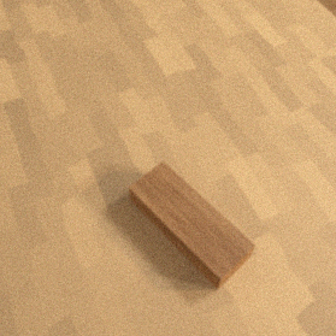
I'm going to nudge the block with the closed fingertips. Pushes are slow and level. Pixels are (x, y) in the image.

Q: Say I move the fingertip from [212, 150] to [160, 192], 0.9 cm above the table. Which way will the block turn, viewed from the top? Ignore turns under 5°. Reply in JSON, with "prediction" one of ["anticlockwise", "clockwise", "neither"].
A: {"prediction": "anticlockwise"}
